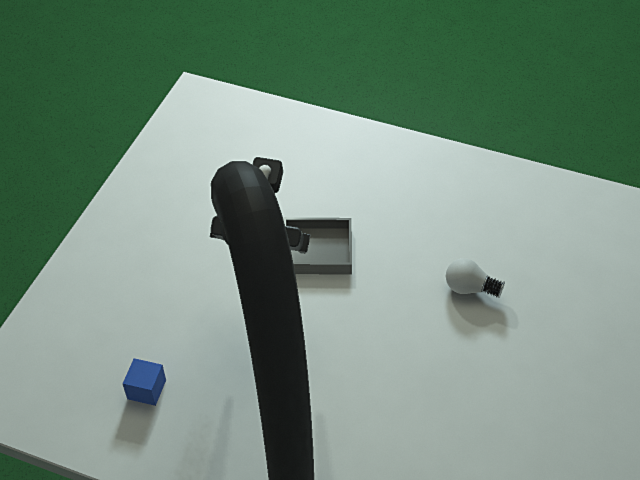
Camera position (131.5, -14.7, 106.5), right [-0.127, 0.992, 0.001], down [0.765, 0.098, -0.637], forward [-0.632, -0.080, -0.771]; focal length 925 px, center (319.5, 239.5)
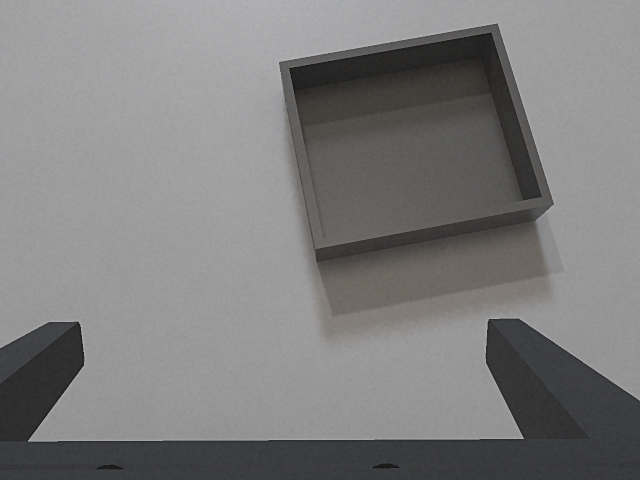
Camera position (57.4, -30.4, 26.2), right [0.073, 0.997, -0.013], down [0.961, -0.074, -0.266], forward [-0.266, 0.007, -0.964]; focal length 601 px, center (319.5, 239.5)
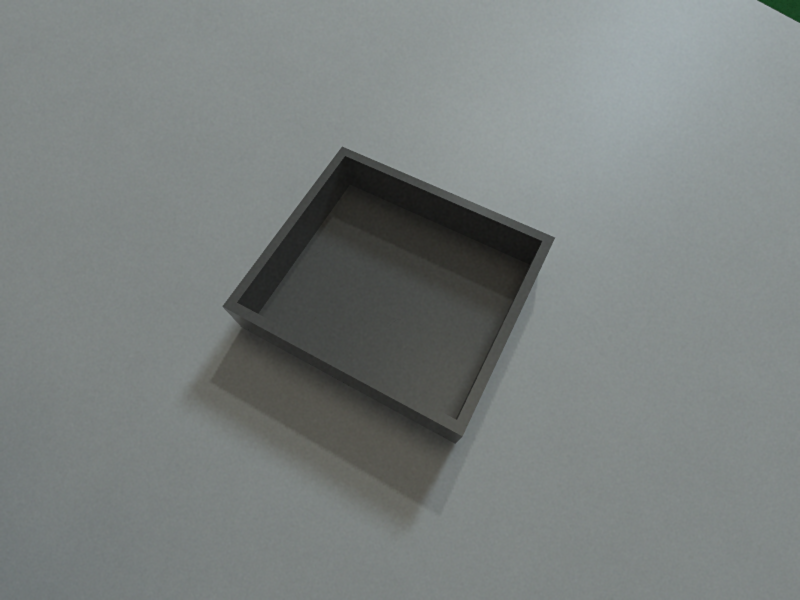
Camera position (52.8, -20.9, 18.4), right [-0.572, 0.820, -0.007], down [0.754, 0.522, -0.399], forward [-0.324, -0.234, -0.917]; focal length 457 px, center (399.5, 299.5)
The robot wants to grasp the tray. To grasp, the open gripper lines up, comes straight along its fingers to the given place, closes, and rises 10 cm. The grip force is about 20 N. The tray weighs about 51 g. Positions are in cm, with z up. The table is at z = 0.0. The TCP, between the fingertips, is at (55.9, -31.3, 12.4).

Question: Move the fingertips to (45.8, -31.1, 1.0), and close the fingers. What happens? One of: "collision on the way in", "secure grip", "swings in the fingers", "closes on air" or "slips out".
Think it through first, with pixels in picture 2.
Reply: Open fingertips: (192, 143) and (393, 141)
Their height above the table: 1.0 cm
Way in: clear.
The fingers overlap it by 1.8 cm from their tips.
Width at the pads: 0.6 cm
Once gripped, the pads press on it head-on.
Weight: about 51 g
Center of mass: (406, 145)
The pads can hold that.
Answer: secure grip

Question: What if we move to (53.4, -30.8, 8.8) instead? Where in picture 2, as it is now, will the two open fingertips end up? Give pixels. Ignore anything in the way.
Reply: (149, 269) and (458, 266)

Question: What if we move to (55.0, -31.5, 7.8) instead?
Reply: (136, 328) and (437, 326)
